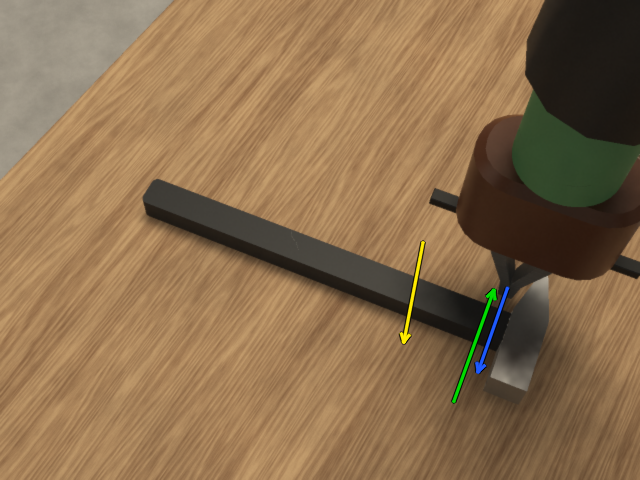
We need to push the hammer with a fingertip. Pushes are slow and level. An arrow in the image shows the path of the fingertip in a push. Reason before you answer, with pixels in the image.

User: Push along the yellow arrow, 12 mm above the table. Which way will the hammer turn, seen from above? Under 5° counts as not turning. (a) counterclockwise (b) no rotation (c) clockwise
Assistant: Center of mass: (487, 328)
Path: (423, 242) to (403, 342)
Looking along the push, its line passes 48 mm right of the center of mass.
Pushing on the right turns it counterclockwise.
Answer: a
